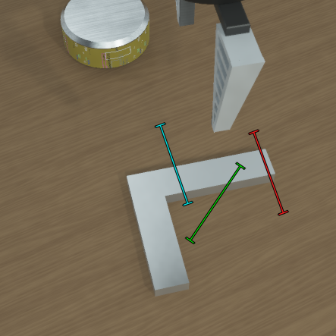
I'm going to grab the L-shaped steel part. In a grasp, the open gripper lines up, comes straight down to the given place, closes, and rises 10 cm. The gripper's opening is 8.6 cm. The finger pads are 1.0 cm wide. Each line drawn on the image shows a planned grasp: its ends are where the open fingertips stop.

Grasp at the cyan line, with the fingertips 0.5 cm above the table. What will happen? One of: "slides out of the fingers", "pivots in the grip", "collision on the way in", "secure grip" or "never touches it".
secure grip
